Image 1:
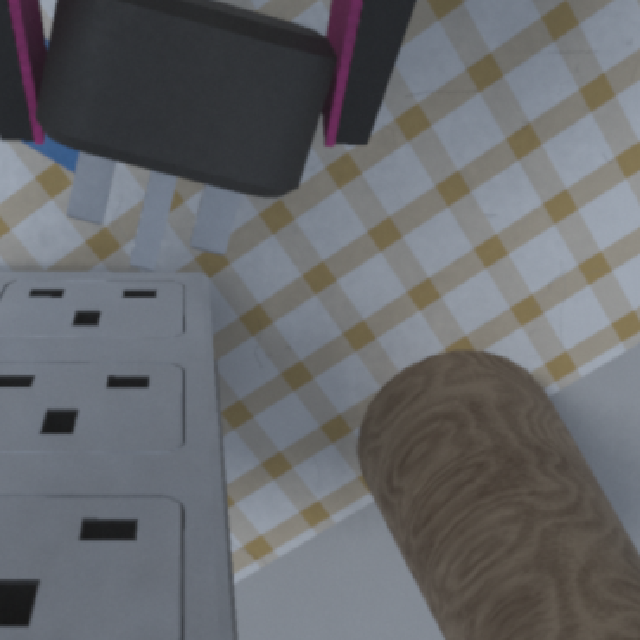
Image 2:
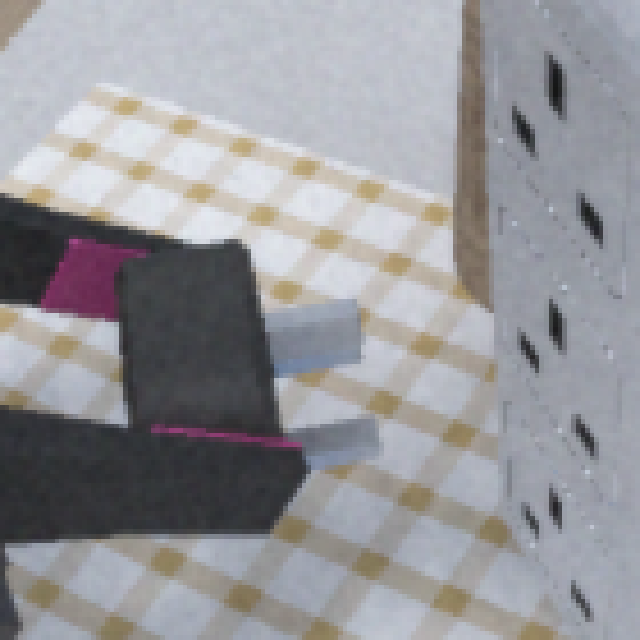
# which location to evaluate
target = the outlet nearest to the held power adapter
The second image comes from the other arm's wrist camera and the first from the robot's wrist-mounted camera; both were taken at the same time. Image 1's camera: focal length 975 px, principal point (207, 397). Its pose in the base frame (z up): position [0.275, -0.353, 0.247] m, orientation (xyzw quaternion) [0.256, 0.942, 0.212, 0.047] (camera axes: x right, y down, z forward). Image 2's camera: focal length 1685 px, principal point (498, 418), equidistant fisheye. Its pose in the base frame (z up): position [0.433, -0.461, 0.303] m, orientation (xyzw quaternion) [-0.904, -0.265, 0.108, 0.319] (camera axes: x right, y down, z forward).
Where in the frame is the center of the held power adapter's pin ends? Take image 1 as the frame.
(144, 249)
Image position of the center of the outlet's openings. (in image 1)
(64, 403)
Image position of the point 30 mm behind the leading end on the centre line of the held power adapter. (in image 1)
(188, 67)
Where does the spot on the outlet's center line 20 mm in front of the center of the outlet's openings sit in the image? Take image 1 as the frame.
(58, 298)
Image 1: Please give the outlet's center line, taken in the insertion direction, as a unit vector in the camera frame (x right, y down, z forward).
[-0.01, 0.91, 0.42]
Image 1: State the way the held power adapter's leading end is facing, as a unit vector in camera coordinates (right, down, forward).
[-0.25, 0.88, 0.40]
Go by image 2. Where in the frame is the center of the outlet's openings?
(556, 356)
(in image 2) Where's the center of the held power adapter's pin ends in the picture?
(364, 351)
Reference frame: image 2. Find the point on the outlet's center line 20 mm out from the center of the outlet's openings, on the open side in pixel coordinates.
(449, 397)
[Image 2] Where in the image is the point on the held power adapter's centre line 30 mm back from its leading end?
(191, 383)
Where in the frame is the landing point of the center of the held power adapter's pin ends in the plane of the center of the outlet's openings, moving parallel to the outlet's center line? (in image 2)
(517, 294)
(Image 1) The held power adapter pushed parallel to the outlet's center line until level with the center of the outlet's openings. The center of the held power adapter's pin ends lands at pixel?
(146, 406)
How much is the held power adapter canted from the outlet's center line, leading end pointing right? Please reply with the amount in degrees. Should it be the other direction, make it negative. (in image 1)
-14
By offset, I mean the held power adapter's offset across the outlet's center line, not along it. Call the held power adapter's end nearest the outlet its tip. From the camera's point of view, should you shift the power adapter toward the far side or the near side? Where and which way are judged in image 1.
The far side
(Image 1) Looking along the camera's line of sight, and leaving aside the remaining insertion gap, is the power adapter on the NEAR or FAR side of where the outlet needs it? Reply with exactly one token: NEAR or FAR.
NEAR
